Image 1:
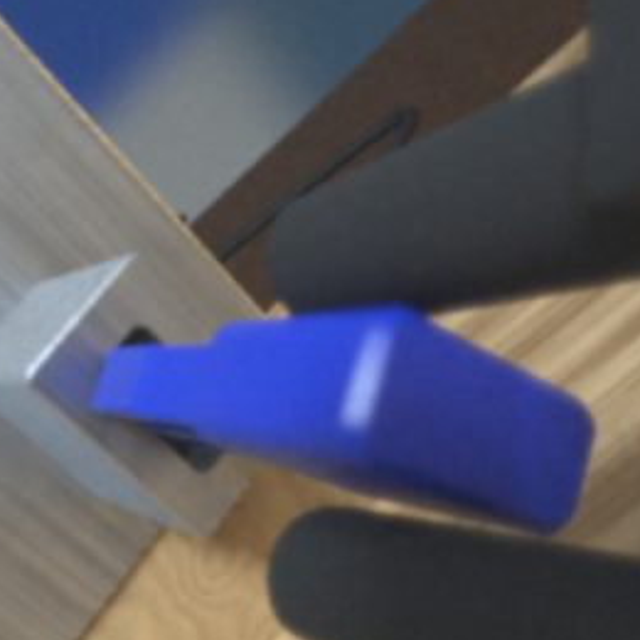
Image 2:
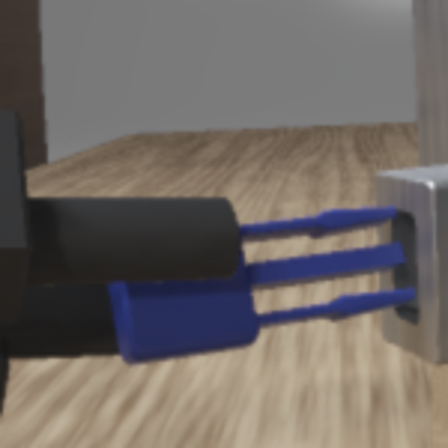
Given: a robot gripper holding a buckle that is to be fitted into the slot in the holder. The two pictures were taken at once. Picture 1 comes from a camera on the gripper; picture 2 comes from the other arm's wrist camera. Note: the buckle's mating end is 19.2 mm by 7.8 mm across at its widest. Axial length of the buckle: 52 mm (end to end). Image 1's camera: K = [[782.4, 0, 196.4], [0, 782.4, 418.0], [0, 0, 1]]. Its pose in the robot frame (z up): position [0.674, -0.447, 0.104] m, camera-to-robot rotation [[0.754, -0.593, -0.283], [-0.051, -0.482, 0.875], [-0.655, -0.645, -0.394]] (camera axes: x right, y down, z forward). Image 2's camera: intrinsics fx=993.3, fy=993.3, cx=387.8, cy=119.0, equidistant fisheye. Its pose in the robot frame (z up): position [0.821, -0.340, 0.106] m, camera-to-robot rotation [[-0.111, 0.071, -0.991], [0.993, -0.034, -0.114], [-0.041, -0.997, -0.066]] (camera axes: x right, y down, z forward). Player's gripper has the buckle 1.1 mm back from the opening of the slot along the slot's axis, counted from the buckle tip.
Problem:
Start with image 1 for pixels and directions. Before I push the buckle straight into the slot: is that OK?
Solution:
Not yet. Turn the buckle 23 degrees clockwise, as seen from its tail end. Shift the buckle 2.2 mm away from the camera. Then push it straight in.
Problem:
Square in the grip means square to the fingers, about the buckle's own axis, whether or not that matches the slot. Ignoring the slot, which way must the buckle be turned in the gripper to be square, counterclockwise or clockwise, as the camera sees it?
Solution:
It must be turned counterclockwise in the gripper.
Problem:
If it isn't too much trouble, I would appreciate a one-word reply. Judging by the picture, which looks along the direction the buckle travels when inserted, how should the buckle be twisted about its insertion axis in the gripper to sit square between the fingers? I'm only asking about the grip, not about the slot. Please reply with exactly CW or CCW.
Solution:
CCW
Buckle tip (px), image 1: [160, 400]
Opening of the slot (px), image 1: [172, 401]
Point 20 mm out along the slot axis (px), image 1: [256, 409]
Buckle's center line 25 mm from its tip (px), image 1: [270, 411]
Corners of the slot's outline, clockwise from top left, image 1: [139, 319], [244, 425], [204, 479], [93, 375]
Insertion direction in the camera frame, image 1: [-0.47, -0.06, 0.88]
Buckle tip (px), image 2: [395, 256]
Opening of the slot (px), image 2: [404, 266]
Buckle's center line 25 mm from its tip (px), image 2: [268, 275]
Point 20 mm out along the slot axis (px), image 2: [304, 282]
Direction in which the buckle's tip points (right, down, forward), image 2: [0.88, -0.07, 0.47]
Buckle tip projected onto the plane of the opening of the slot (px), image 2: [400, 256]
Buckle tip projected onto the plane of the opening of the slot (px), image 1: [157, 400]
